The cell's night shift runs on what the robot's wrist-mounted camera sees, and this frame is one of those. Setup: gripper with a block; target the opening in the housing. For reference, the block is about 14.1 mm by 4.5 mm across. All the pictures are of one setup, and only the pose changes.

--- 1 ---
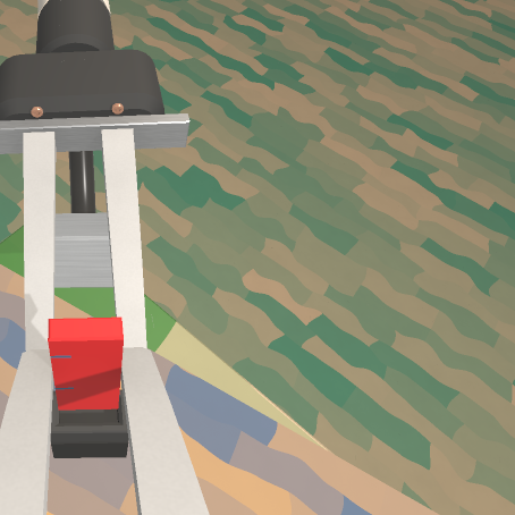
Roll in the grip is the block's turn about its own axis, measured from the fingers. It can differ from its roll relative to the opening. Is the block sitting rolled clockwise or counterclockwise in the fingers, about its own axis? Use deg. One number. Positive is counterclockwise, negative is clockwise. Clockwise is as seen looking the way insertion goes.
0
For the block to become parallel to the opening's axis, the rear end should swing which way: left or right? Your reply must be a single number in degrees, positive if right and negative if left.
0
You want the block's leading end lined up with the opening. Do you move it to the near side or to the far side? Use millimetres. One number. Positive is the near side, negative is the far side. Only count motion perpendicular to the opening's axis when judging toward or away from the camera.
0.0
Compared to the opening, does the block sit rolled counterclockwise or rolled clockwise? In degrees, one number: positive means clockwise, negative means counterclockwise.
0
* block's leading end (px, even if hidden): (87, 400)
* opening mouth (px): (88, 410)
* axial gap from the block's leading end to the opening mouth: 7.1 mm

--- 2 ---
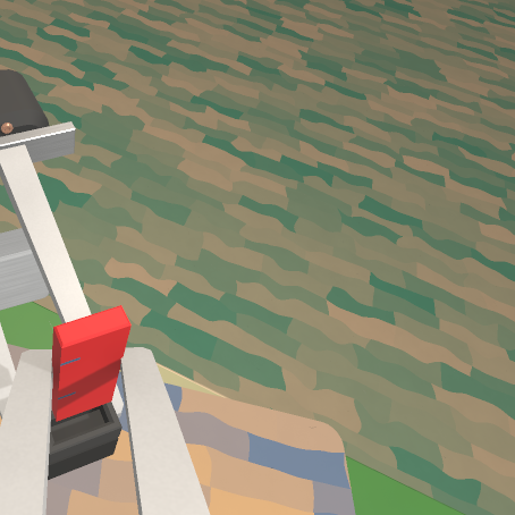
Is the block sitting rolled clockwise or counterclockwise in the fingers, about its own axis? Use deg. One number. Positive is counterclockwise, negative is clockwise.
20
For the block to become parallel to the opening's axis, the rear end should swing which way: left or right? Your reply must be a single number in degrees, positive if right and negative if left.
0
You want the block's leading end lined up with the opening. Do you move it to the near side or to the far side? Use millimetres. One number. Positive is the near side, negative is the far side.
-0.1
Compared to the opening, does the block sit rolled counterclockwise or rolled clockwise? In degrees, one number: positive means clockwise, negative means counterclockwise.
0
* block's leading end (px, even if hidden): (80, 402)
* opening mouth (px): (78, 420)
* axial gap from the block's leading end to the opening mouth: 11.6 mm

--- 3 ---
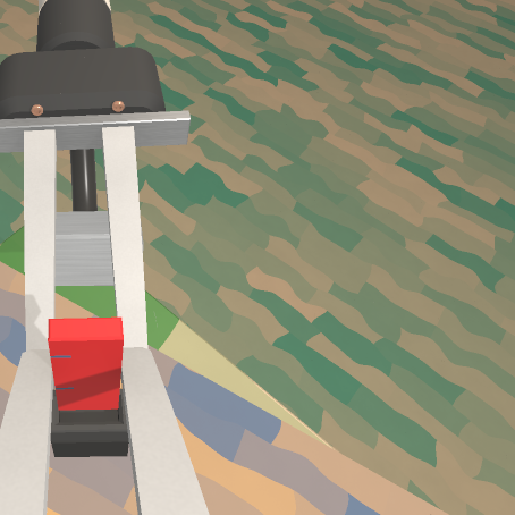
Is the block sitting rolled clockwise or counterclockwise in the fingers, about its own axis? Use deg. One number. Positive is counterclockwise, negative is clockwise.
0
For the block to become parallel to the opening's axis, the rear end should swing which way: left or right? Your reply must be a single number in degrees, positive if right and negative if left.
-1
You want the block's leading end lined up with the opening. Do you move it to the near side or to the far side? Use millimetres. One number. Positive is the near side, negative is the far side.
0.0
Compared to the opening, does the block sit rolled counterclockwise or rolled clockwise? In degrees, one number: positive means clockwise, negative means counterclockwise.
0
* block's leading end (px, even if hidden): (87, 400)
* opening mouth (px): (88, 409)
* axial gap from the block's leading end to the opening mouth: 6.3 mm

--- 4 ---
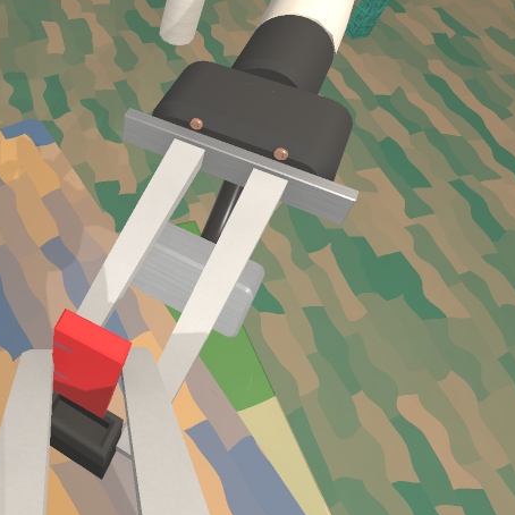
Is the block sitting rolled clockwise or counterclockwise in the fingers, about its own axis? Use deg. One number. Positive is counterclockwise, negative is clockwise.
-28
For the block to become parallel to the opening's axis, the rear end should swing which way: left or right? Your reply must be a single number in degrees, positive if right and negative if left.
-4
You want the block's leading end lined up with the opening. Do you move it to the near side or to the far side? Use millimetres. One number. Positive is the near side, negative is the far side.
2.2
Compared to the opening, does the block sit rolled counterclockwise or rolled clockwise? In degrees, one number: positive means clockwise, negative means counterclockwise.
-3
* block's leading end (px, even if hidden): (80, 395)
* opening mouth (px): (78, 416)
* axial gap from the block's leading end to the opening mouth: 8.6 mm

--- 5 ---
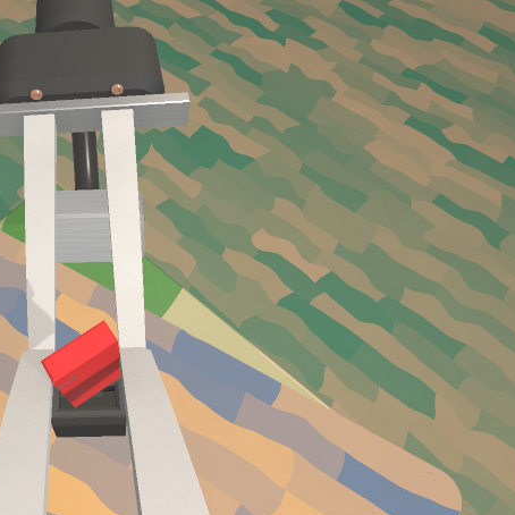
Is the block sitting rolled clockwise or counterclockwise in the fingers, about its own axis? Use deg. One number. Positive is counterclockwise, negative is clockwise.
30
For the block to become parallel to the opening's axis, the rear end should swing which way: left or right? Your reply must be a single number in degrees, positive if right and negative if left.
4
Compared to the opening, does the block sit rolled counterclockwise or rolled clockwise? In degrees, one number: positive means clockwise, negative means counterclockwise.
-30
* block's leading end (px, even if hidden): (94, 382)
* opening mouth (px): (86, 395)
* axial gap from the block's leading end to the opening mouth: 10.8 mm

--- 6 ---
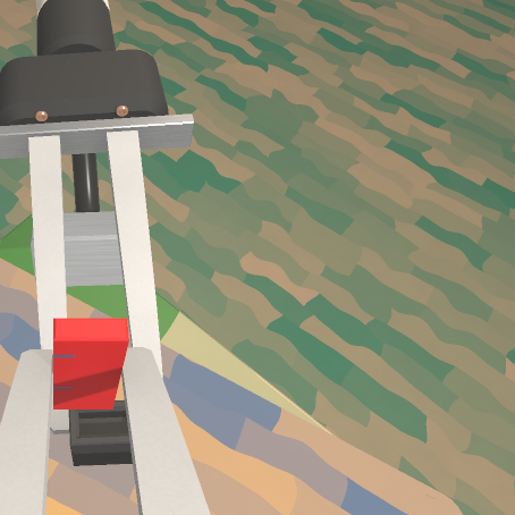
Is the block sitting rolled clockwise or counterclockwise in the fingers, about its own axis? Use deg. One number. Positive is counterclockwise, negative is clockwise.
0
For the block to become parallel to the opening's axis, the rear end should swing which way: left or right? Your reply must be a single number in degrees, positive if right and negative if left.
-4
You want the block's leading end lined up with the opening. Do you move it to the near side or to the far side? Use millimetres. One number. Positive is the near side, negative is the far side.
1.5
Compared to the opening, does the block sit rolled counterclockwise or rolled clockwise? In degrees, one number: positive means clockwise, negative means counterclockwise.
1
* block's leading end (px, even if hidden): (82, 400)
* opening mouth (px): (108, 421)
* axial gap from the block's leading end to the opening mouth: 11.8 mm

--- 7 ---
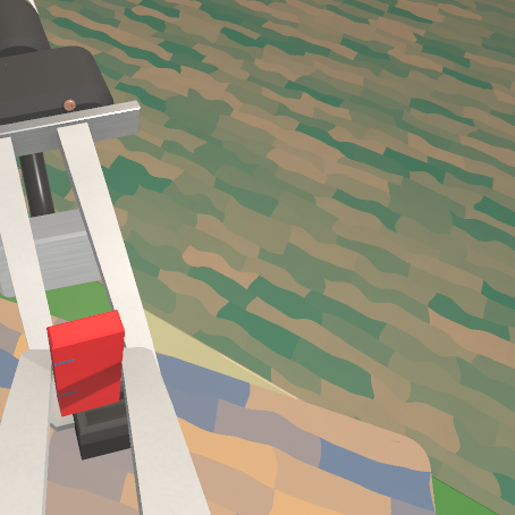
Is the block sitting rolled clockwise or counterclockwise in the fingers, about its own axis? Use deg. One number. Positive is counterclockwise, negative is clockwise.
14
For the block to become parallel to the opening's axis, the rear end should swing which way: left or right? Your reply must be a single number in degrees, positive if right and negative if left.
0
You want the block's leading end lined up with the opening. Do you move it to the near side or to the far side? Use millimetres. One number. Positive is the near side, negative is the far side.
-1.4
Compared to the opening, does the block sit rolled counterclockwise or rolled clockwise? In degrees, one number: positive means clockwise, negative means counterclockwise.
-2
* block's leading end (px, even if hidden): (88, 400)
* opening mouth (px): (113, 403)
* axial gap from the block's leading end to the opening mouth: 5.6 mm

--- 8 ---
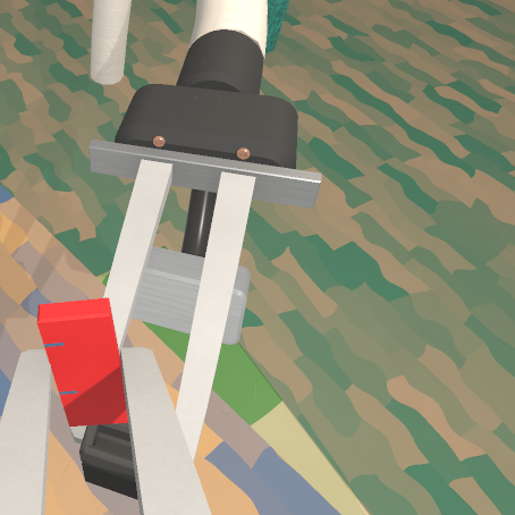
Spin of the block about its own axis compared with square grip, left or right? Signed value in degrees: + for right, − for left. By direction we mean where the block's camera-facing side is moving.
-1
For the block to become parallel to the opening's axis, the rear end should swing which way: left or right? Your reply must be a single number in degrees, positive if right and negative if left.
4
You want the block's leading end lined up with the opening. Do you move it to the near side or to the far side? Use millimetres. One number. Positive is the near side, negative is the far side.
1.9
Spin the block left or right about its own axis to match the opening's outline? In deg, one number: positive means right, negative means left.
-19
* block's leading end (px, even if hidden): (99, 416)
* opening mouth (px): (124, 442)
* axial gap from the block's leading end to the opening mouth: 11.2 mm
